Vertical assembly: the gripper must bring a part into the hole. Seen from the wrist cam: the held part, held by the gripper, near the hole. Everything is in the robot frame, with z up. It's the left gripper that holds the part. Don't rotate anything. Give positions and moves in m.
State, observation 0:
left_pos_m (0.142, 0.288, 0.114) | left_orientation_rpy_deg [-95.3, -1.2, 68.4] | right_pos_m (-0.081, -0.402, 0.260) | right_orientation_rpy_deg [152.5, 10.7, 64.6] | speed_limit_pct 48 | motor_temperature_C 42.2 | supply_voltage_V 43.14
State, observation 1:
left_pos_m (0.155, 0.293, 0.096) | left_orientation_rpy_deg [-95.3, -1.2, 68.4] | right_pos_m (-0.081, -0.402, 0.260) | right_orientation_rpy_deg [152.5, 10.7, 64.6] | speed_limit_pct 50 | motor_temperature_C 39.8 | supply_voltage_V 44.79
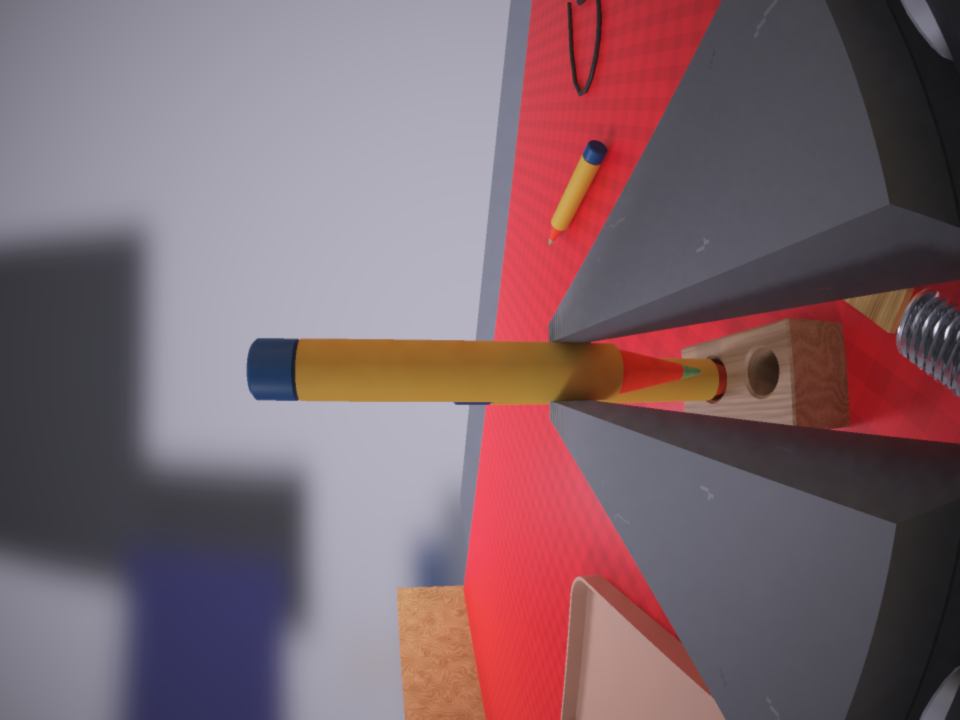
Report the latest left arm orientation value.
[-95.3, -1.2, 68.4]
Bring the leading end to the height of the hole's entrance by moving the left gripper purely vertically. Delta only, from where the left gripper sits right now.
(0.000, 0.000, -0.025)
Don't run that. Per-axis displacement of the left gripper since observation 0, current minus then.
(0.013, 0.005, -0.018)
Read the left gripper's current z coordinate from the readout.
0.096 m
